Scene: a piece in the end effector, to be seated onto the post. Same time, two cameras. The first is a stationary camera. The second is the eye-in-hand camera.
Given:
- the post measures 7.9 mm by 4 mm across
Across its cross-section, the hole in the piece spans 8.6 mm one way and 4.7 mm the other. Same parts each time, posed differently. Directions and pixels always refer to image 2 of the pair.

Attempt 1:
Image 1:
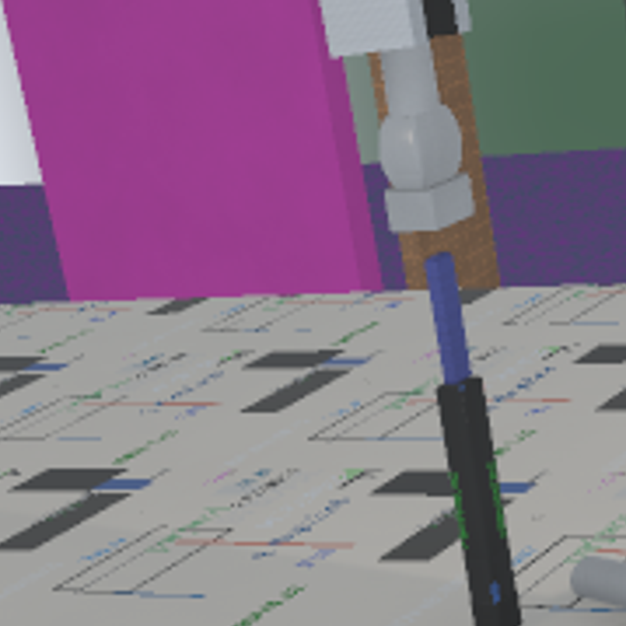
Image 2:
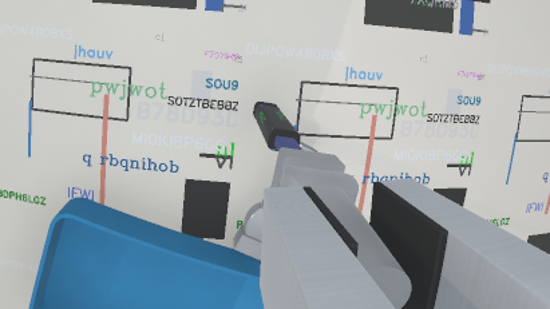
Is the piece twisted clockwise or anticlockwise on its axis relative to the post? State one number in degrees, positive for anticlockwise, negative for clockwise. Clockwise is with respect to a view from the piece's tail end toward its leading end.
0
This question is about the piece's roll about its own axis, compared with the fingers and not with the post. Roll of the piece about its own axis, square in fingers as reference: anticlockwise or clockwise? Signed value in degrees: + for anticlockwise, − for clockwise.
-10
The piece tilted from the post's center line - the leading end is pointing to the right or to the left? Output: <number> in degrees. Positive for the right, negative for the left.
0
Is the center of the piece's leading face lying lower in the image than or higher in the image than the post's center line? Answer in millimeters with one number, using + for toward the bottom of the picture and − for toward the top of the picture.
0
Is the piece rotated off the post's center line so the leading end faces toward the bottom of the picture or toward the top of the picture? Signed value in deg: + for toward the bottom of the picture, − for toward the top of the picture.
0
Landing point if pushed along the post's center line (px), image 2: [298, 165]

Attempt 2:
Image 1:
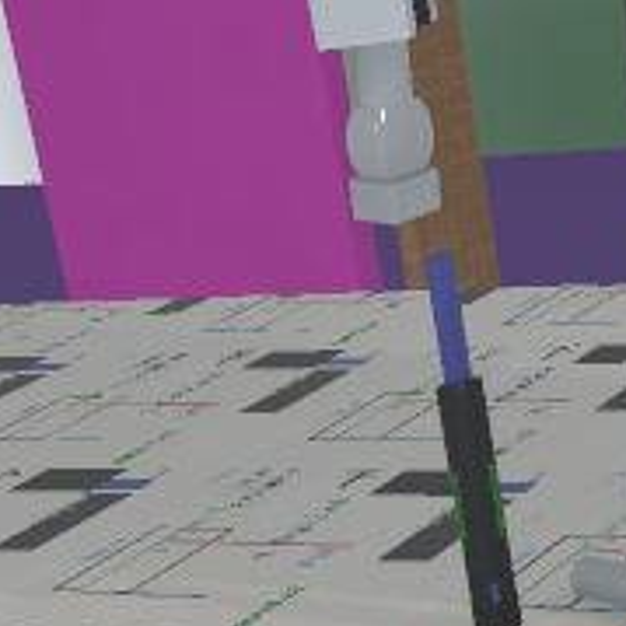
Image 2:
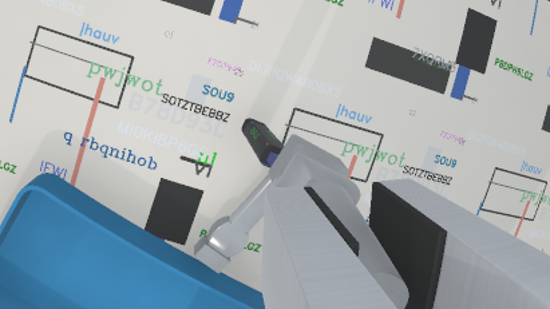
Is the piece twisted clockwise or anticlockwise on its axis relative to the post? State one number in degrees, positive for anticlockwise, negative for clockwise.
-6
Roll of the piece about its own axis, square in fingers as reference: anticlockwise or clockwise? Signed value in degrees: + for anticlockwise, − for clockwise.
-29
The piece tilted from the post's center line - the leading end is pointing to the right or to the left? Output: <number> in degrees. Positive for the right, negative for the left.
3
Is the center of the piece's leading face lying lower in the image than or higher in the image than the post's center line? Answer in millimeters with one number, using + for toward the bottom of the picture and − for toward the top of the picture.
-9
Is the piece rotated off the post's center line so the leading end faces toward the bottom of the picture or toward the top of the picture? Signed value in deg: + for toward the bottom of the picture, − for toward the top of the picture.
-5
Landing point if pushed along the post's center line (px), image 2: [296, 157]

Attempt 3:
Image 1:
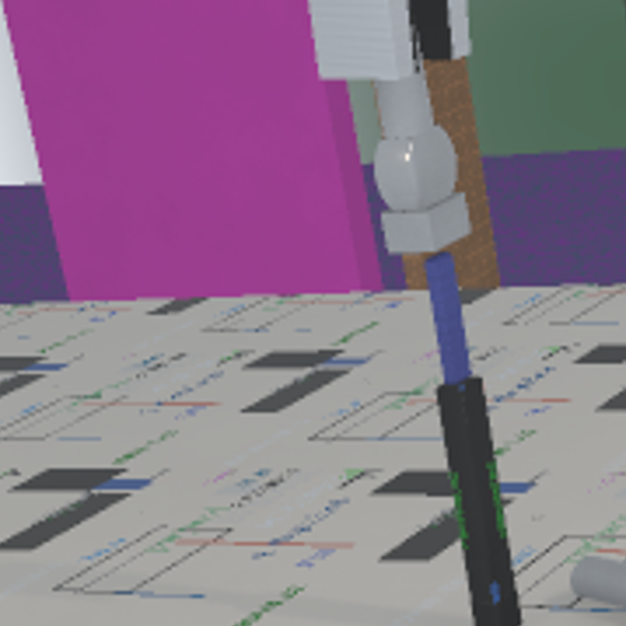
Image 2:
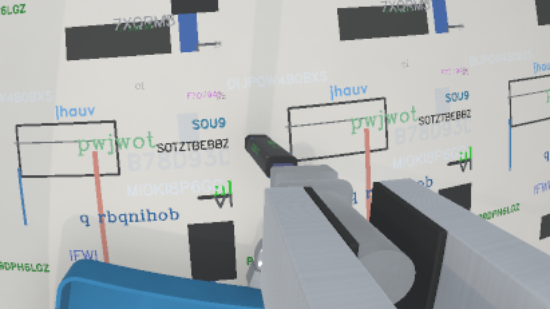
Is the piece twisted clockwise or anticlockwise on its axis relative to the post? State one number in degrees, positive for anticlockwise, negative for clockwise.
1
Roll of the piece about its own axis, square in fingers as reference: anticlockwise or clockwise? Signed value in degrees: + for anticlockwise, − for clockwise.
0
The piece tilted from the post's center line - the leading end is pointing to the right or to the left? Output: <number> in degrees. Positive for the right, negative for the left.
2
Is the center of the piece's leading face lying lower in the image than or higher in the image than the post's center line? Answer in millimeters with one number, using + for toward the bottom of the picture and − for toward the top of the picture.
-1
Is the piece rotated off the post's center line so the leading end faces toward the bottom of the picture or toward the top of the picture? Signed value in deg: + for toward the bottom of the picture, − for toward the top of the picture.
0
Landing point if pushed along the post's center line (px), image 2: [296, 185]

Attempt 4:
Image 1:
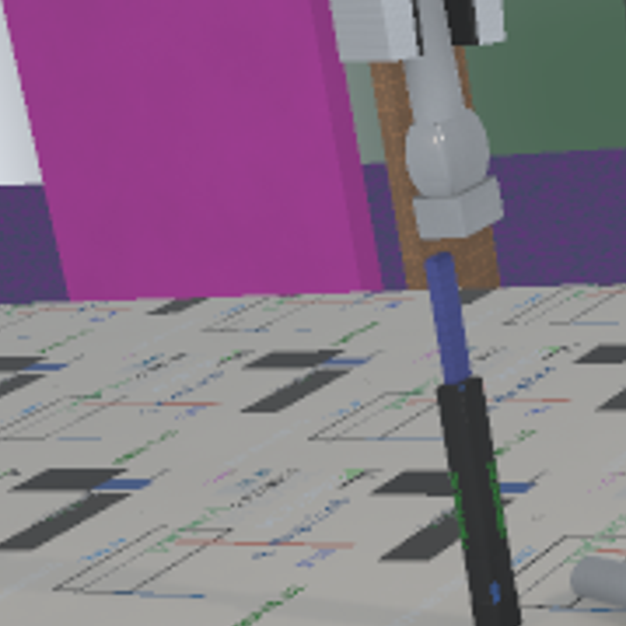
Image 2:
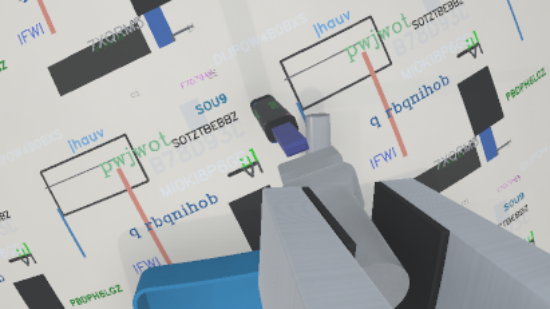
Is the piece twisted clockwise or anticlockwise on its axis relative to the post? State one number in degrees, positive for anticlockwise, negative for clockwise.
-1
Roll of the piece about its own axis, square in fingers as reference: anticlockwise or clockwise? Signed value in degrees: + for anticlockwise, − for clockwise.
20
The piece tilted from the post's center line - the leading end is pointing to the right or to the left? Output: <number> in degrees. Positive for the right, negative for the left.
3
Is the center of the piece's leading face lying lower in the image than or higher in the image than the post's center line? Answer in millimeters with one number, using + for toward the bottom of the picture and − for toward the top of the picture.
8
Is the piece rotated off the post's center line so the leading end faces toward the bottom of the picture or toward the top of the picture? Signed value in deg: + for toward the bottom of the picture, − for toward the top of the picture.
0
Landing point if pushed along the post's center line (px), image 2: [307, 170]

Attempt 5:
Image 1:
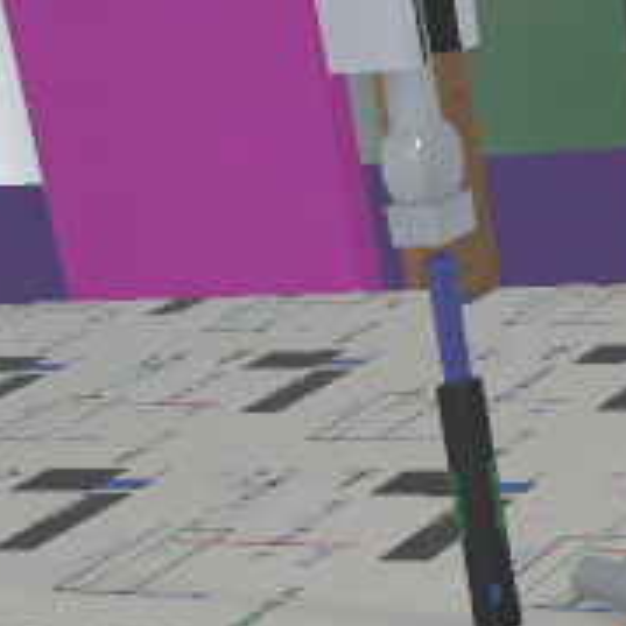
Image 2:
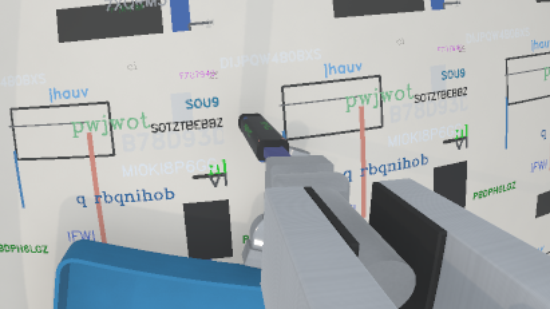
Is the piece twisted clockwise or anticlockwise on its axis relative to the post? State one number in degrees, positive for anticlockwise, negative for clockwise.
0
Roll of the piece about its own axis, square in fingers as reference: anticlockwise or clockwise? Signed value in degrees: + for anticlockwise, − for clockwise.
0
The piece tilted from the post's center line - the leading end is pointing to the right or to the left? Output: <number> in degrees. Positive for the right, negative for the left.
0
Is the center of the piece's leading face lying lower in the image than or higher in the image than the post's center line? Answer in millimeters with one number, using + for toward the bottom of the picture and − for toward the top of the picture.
0
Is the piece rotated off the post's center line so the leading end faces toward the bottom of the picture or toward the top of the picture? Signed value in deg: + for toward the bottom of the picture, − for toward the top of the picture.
0
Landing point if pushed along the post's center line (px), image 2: [291, 174]

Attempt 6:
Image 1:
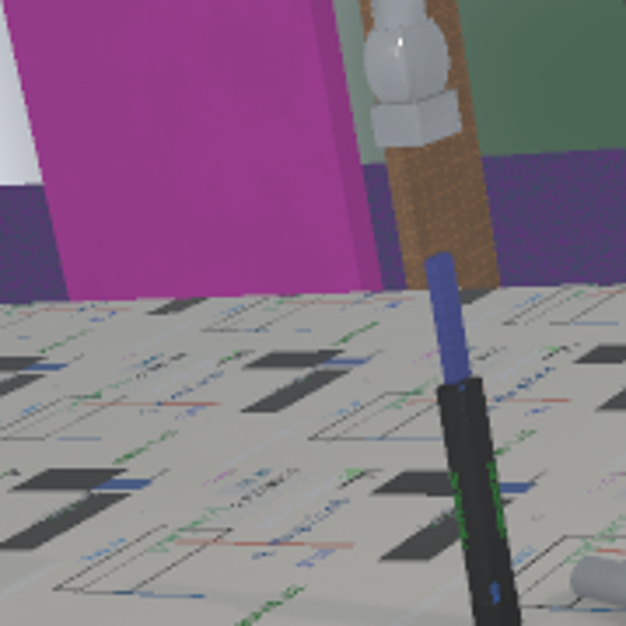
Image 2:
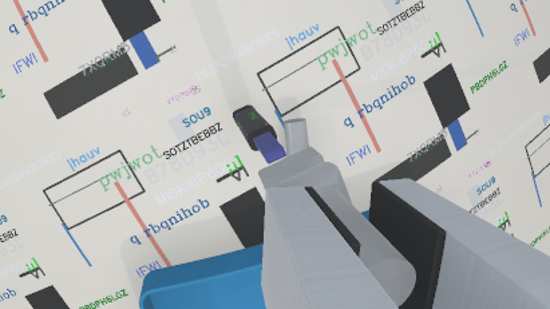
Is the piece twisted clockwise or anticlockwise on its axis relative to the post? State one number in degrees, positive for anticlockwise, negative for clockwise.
0
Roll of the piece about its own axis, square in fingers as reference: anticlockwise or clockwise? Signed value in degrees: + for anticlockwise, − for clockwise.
24
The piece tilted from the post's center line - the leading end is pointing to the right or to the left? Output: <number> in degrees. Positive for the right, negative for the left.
0
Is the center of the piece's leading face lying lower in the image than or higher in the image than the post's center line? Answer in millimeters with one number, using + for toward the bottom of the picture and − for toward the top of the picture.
0
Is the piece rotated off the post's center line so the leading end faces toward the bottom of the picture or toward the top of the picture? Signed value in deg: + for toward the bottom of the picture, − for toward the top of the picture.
0
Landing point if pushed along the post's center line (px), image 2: [276, 156]
